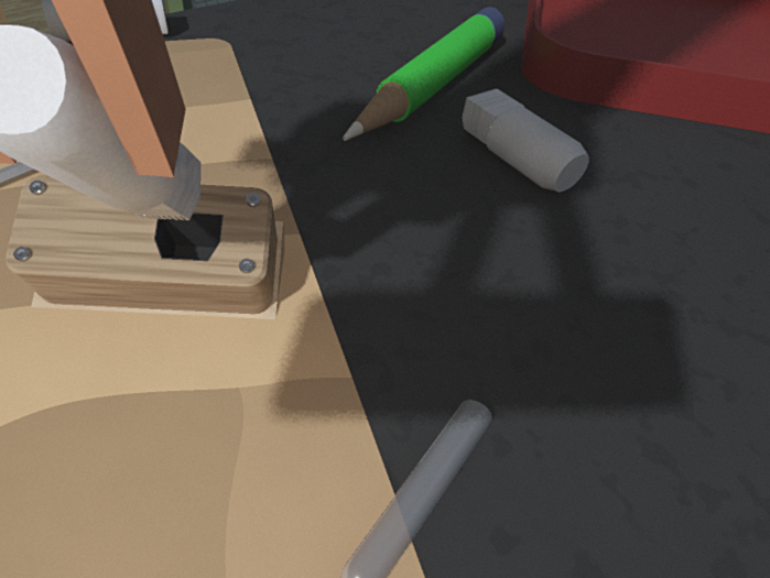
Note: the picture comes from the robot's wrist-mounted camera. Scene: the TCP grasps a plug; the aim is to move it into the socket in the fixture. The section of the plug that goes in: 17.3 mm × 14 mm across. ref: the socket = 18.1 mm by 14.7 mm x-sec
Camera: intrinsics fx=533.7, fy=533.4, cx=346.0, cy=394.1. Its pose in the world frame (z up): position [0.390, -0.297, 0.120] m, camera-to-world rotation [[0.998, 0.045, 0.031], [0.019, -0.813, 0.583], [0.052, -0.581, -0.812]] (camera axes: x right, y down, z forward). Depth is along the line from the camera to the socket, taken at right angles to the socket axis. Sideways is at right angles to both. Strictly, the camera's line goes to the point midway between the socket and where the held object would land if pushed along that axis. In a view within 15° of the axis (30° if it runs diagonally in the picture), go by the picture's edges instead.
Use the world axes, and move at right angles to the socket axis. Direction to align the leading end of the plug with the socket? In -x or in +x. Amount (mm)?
0.2 mm +x
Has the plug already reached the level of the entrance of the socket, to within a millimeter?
No
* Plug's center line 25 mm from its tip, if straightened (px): (132, 112)
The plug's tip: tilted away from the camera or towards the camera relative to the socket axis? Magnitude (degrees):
17° away
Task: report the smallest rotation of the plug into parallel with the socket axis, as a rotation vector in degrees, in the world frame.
[-22, 6, 2]
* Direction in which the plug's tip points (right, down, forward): [0.07, -0.10, 0.99]
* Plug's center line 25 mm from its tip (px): (116, 155)
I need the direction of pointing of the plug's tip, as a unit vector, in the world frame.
[0.10, 0.66, -0.75]
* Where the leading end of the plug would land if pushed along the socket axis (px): (187, 236)
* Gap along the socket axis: 20.8 mm
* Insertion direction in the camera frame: [-0.04, 0.27, 0.96]
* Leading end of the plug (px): (166, 190)
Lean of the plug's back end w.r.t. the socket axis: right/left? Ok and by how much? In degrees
15° left
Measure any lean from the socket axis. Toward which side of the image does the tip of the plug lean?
Right
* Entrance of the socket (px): (187, 236)
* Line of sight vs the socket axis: 35°
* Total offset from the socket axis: 0.3 mm
